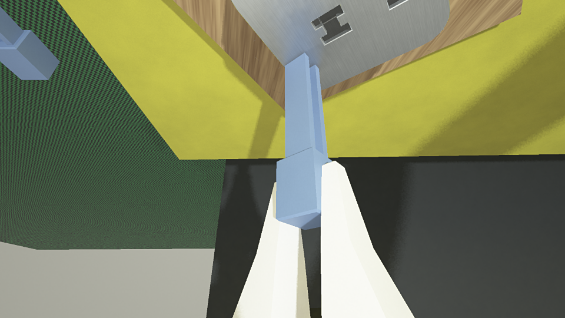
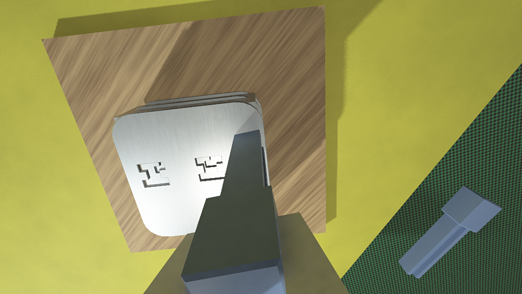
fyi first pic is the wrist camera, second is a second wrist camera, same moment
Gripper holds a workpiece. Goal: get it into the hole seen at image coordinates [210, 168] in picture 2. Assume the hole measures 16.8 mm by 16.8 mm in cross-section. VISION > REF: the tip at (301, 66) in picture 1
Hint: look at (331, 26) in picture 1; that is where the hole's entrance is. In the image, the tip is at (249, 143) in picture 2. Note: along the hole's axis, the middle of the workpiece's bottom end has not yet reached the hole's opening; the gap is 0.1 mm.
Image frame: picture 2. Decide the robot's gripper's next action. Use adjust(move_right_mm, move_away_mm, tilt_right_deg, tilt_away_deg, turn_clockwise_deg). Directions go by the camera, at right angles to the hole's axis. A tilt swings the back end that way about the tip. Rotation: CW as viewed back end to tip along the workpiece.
adjust(-20.7, 23.5, 0, 0, 6)
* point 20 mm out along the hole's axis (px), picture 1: (335, 50)
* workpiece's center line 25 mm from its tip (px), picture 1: (303, 95)
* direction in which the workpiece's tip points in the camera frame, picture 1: [0.00, -0.87, 0.50]
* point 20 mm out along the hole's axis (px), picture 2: (204, 184)
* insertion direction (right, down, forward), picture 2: [-0.03, -0.38, 0.93]
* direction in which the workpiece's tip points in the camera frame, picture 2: [-0.03, -0.38, 0.93]
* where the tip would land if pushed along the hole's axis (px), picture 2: (249, 143)
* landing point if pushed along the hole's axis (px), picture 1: (301, 66)
